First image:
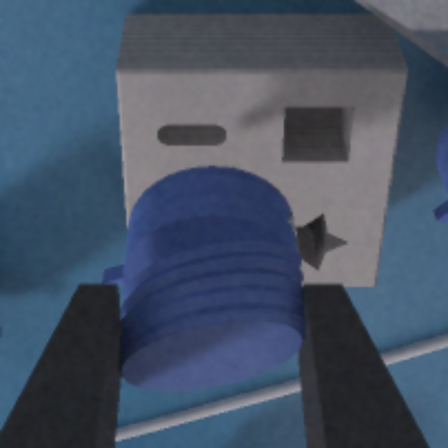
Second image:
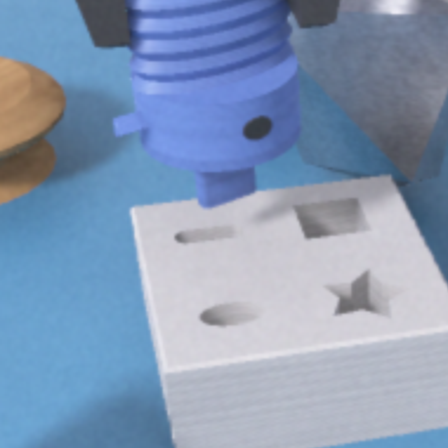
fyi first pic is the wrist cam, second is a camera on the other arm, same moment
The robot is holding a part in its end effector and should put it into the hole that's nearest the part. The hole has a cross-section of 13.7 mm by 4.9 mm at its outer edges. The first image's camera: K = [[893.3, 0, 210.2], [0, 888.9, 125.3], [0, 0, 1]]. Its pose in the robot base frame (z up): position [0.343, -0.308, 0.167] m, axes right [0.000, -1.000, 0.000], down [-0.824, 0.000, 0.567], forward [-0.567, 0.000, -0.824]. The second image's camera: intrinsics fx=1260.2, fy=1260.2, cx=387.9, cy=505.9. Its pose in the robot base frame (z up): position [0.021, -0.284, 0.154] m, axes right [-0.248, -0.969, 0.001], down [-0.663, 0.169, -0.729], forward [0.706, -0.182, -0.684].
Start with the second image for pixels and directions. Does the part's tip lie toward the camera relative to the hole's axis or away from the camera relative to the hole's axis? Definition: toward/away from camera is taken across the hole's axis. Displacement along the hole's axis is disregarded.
Toward
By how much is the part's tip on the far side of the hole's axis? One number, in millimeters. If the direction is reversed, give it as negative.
-3
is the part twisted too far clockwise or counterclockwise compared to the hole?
counterclockwise
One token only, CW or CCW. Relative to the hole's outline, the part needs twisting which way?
CW
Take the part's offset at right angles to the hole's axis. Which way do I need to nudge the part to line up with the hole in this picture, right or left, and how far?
Left, 4 mm
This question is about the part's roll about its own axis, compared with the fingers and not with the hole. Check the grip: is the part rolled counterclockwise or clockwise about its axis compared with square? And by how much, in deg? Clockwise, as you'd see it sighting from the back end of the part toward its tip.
Counterclockwise, 20°
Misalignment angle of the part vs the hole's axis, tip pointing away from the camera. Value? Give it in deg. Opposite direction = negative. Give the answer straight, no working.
2
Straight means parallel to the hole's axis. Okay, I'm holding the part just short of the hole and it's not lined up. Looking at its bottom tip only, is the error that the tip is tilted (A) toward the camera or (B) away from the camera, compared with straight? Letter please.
B
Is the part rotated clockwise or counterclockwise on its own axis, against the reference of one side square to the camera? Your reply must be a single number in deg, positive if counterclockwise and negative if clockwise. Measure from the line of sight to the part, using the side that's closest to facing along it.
26
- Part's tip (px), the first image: (211, 179)
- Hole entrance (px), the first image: (191, 135)
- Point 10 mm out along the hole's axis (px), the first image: (191, 165)
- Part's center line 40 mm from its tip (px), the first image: (210, 343)
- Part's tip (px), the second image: (227, 197)
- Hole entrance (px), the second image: (209, 233)
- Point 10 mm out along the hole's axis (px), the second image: (204, 188)
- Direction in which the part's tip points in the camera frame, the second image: [0.00, 0.71, 0.70]
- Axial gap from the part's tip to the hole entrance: 9 mm
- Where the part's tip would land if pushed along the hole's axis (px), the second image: (231, 241)
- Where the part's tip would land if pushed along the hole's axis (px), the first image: (211, 150)
